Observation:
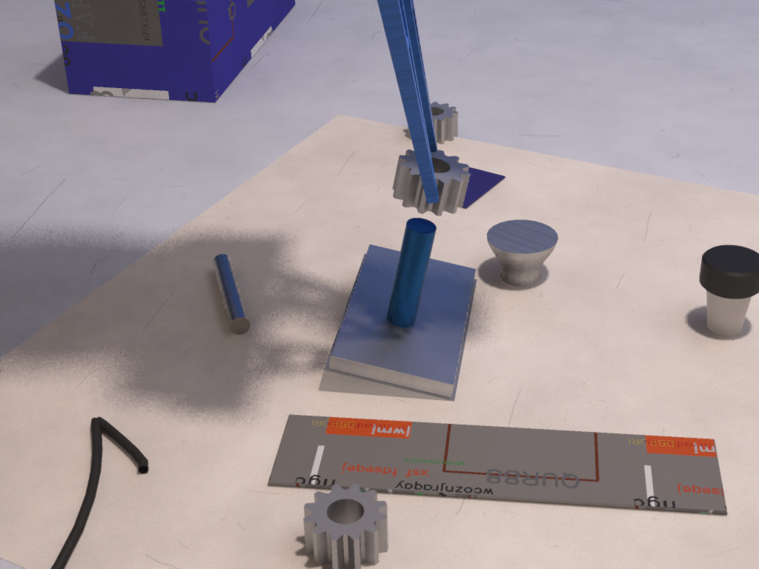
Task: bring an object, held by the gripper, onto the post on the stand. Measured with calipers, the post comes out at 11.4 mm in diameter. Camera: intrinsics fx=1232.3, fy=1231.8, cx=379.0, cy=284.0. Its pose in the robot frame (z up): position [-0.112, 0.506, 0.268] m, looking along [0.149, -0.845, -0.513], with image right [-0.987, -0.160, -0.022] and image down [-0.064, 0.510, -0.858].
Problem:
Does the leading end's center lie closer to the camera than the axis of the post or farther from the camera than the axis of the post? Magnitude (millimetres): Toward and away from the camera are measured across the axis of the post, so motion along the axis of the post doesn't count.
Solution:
closer, 1.1 mm

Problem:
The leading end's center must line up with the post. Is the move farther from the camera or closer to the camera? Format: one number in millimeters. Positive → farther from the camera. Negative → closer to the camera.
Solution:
1.1

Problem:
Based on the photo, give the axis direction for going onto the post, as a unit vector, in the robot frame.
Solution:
[0.19, 0.00, -0.98]

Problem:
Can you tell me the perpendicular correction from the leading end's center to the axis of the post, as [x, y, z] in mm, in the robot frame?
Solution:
[0.0, -1.1, 0.0]

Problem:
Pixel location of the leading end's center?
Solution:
(427, 197)

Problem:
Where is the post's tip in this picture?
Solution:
(421, 225)

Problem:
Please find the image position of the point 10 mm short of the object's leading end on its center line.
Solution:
(432, 173)

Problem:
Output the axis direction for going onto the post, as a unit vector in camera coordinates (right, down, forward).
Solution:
[-0.17, 0.83, 0.53]

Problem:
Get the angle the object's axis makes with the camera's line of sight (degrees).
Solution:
62°

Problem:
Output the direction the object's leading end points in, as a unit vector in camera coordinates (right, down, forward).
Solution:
[-0.17, 0.83, 0.53]

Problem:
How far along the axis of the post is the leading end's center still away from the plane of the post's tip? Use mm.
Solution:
12.6 mm

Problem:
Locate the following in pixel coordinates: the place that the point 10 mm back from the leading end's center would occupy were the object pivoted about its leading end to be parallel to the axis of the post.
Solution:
(432, 173)

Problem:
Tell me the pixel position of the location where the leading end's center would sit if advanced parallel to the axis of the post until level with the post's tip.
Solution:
(421, 226)

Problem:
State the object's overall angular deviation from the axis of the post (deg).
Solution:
0°
